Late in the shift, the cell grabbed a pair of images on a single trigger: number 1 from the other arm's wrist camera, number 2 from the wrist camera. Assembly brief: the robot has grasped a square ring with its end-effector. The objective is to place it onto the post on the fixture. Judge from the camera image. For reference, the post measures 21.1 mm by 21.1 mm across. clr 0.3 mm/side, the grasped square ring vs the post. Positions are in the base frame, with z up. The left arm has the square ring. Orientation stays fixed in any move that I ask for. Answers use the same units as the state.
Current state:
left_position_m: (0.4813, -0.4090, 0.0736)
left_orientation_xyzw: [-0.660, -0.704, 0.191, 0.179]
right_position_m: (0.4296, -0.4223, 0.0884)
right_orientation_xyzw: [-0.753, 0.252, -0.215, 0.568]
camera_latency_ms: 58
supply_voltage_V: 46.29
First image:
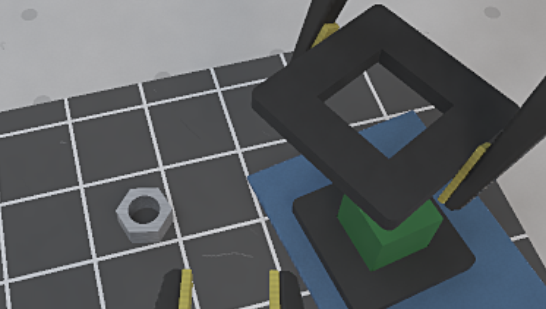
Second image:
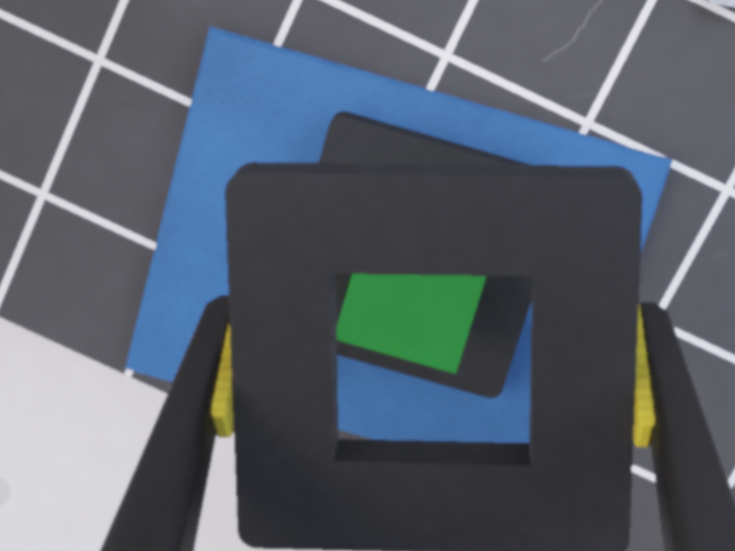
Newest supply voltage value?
46.29 V
